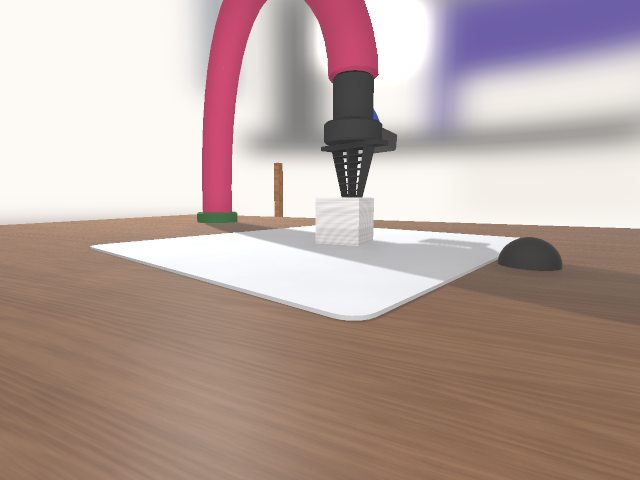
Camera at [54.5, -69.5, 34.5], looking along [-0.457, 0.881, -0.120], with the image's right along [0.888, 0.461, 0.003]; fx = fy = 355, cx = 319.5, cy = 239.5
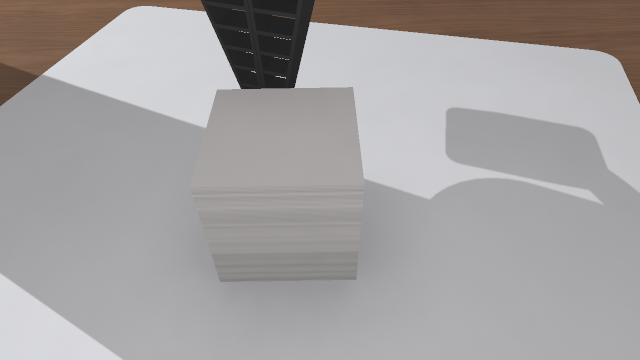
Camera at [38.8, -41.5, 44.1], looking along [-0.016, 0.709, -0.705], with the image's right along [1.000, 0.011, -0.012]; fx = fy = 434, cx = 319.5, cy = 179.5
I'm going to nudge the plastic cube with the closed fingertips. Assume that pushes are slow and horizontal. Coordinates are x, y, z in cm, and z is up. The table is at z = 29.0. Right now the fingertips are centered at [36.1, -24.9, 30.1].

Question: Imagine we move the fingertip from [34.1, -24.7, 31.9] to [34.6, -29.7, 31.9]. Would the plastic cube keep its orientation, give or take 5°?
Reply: No.

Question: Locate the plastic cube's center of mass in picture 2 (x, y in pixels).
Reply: [286, 184]
